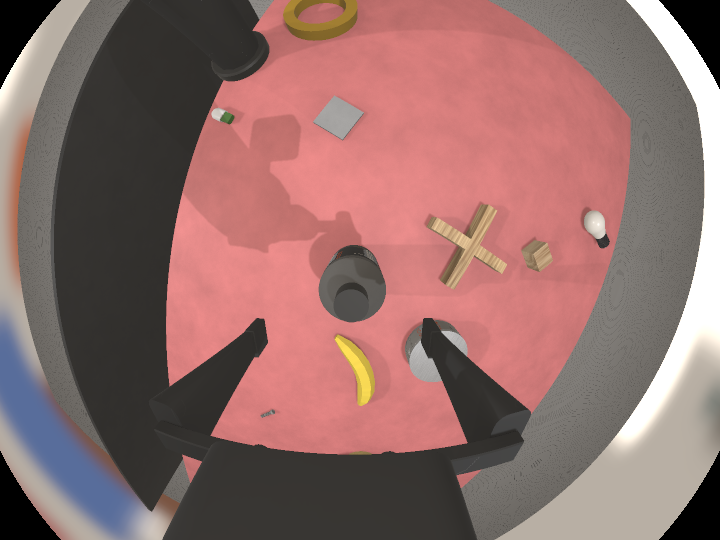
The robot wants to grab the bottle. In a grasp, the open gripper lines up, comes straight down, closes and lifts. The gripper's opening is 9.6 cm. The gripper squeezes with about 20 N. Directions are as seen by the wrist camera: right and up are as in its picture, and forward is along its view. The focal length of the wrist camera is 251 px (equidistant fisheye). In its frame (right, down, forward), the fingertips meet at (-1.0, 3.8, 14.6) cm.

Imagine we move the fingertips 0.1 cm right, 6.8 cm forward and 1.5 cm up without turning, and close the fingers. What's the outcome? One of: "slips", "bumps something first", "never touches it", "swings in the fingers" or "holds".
holds

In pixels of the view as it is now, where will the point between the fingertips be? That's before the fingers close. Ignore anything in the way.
(348, 296)

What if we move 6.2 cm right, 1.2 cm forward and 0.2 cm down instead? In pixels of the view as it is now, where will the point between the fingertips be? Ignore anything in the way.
(438, 329)

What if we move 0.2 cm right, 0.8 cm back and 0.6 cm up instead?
(345, 325)

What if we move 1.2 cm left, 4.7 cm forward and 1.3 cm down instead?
(331, 334)
